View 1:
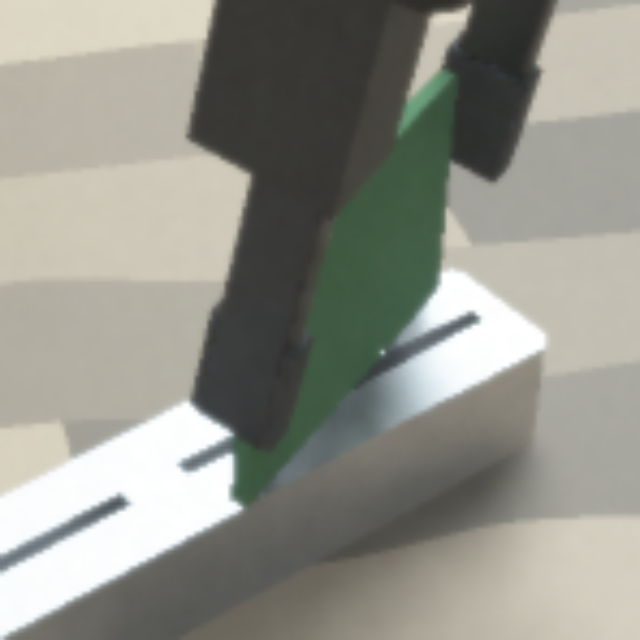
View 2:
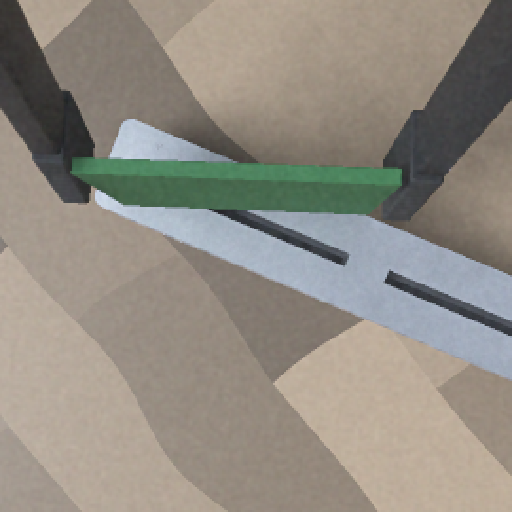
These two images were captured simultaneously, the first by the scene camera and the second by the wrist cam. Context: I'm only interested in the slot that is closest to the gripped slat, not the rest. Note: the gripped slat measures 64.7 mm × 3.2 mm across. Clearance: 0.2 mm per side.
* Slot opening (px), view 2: (235, 213)
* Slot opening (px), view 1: (334, 389)
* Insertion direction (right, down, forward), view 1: [0.08, 0.79, 0.60]
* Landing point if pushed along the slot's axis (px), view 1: (338, 403)
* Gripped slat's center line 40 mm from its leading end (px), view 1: (348, 207)
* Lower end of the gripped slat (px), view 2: (244, 204)
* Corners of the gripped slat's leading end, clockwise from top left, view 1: (423, 284), (439, 290), (247, 510), (229, 502)
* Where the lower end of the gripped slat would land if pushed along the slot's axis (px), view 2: (245, 205)
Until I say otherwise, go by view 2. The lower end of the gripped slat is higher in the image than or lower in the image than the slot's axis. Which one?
Higher
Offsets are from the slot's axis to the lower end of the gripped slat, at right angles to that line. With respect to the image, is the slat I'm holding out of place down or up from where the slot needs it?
up
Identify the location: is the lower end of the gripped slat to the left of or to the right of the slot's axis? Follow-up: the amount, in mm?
Right, 3 mm
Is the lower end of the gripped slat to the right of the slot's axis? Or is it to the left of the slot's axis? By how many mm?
Right, 3 mm
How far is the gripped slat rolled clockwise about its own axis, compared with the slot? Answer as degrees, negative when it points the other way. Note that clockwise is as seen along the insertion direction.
-20
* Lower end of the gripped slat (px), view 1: (339, 392)
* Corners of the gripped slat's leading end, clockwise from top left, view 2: (124, 193), (368, 202), (367, 215), (124, 205)
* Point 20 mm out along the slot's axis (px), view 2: (230, 203)
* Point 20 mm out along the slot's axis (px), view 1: (338, 301)
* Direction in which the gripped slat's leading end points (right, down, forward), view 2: [0.07, -0.07, 1.00]
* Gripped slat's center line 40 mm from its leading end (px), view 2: (235, 177)
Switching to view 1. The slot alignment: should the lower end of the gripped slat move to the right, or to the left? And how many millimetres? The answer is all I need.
Left, 1 mm
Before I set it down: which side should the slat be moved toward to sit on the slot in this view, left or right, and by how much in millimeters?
Left, 1 millimeter
